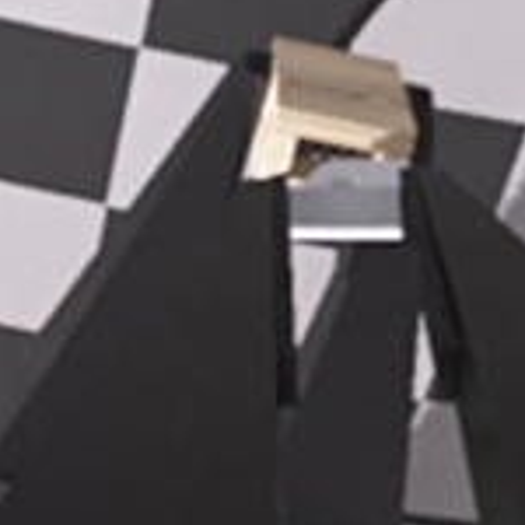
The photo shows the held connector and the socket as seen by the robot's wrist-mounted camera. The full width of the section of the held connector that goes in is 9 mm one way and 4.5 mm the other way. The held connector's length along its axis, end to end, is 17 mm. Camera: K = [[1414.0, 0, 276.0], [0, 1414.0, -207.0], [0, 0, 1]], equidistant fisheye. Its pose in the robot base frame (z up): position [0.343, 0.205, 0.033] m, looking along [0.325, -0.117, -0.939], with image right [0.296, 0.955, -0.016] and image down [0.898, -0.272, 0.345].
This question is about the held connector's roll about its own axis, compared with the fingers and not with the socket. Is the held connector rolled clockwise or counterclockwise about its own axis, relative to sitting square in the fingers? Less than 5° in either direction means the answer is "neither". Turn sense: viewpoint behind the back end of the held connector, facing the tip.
neither

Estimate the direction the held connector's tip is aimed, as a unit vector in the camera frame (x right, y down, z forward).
[0.18, 0.10, 0.98]

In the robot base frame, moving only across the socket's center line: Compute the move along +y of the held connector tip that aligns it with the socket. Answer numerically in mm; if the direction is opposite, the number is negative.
-3

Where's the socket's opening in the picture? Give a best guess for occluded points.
(335, 165)

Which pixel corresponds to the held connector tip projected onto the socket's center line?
(337, 184)

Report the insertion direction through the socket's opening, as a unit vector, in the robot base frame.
[0.17, -0.08, -0.98]

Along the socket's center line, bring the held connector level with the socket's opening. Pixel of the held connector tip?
(362, 163)

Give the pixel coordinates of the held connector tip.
(365, 182)

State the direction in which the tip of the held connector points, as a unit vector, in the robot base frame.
[0.46, 0.03, -0.89]

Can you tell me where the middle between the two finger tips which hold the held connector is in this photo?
(344, 191)

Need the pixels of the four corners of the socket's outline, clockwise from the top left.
(297, 135), (384, 153), (372, 195), (285, 178)

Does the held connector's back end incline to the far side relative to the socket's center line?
No

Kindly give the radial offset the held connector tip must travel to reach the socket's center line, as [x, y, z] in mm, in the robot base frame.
[-0.7, -2.9, 0.1]

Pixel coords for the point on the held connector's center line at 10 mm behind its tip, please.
(353, 199)

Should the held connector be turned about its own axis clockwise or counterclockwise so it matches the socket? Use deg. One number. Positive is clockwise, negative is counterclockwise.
16

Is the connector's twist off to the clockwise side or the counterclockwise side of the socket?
counterclockwise

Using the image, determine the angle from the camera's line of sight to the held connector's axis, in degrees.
12

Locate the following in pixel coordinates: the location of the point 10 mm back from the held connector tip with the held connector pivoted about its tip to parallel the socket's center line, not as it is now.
(372, 223)

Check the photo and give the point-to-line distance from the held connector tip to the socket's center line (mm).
3
